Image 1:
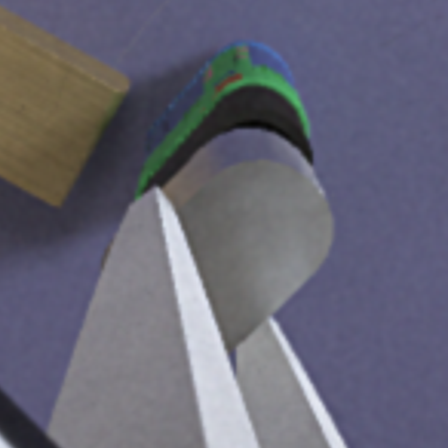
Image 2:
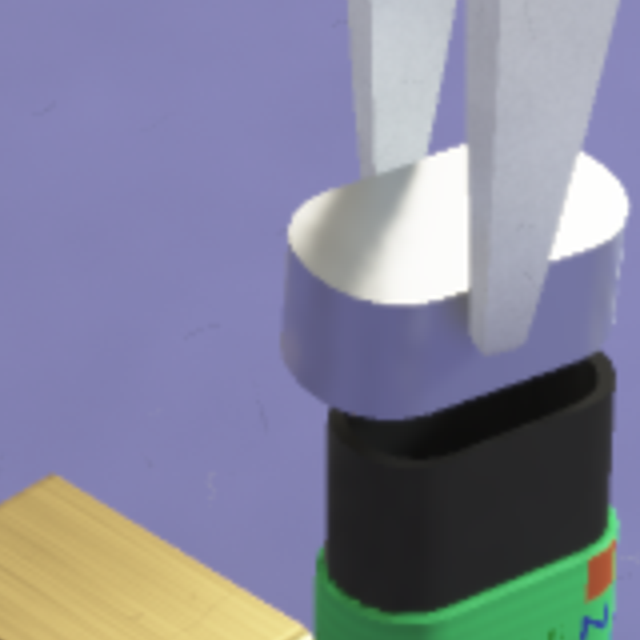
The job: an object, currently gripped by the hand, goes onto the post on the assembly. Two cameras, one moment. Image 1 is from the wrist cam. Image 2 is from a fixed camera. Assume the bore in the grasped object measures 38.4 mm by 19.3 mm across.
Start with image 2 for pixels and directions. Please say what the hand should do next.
Tilt the object's rear end 2.9° to the left and 3.3° further from the camera, pivoting on its leading end. Roll it 2.5° anticlockwise, as seen from its rear end. Shift the object 3 mm to the right and 2 mm further from the camera. Then push it straight on.
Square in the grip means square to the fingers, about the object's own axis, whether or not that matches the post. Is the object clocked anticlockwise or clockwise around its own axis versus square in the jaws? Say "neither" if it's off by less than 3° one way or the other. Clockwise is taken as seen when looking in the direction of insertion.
Anticlockwise
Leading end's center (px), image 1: (207, 234)
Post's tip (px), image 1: (222, 201)
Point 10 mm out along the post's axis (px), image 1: (223, 218)
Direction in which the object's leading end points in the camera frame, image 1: [0.00, -0.19, 0.98]
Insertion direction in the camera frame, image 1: [0.06, -0.14, 0.99]
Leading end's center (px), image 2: (447, 334)
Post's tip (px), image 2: (471, 395)
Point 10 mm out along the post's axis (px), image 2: (474, 326)
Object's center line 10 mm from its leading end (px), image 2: (453, 268)
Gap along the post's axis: 10 mm
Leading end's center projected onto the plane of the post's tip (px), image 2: (445, 404)
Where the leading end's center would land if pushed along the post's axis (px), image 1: (207, 216)
